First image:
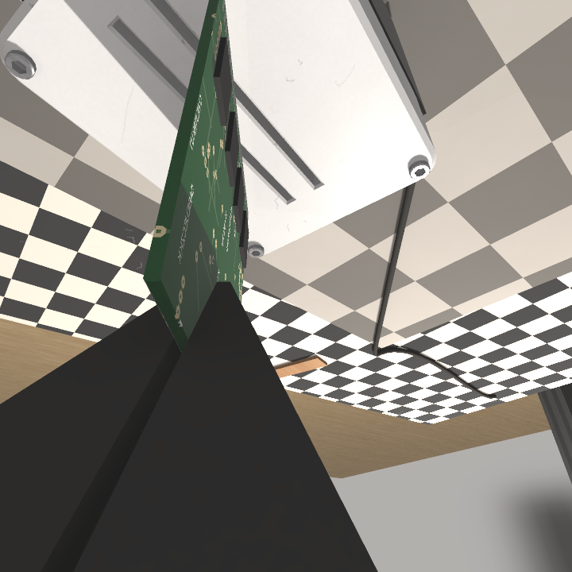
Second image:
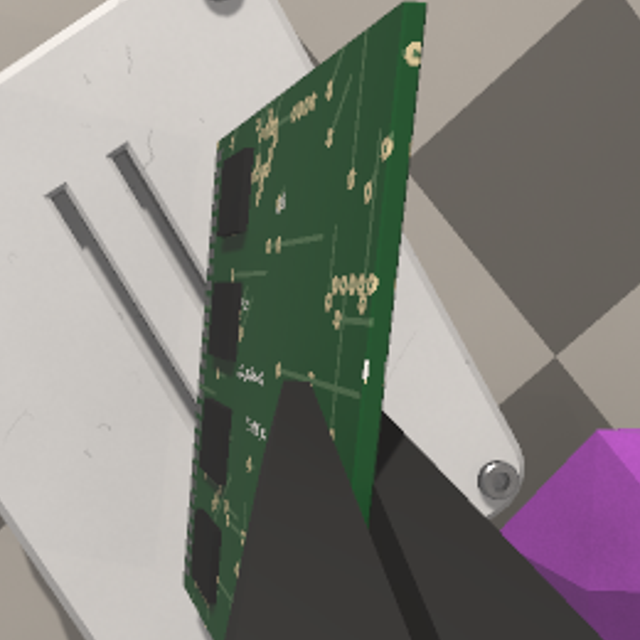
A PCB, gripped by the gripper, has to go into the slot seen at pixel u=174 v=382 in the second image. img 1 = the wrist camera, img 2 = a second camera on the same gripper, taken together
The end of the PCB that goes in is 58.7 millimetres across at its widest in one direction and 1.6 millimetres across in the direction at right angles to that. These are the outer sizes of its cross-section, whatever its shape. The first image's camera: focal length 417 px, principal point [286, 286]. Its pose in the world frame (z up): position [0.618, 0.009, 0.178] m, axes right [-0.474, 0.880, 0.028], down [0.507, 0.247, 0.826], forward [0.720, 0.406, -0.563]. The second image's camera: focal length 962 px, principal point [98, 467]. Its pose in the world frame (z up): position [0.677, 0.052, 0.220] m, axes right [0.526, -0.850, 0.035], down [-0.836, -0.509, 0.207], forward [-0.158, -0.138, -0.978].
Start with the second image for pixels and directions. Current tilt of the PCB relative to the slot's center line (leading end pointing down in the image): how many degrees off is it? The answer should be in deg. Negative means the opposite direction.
1.5
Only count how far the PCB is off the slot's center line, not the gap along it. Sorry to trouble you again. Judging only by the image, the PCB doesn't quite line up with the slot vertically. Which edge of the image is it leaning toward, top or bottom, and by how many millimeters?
Top, 2 mm
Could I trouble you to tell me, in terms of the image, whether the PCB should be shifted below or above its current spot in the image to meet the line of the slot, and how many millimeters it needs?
Below, 2 mm
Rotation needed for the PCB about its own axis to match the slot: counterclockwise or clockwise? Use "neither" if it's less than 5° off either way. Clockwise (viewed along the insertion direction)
counterclockwise
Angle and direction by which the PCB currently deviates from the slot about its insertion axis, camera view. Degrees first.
35.7° clockwise
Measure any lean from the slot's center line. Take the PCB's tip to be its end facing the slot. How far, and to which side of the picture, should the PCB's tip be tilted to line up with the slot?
2.4° to the right
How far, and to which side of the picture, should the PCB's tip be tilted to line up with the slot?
2.4° to the right
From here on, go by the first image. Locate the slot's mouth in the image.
[250, 108]
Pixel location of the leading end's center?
[235, 127]
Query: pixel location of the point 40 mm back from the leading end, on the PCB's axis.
[218, 269]
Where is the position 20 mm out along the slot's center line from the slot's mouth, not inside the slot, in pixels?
[248, 165]
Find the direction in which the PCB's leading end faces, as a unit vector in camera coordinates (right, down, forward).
[0.01, -0.84, 0.54]
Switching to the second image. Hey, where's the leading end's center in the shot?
[204, 372]
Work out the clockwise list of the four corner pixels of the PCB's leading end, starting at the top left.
[216, 149], [228, 150], [194, 578], [183, 577]
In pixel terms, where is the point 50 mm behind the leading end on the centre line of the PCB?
[317, 424]
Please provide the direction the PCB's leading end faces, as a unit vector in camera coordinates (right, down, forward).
[-0.08, -0.18, 0.98]
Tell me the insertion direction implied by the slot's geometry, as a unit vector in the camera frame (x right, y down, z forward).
[-0.04, -0.21, 0.98]
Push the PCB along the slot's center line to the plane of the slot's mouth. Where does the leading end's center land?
[200, 369]
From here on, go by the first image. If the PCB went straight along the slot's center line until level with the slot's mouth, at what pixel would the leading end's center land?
[236, 116]
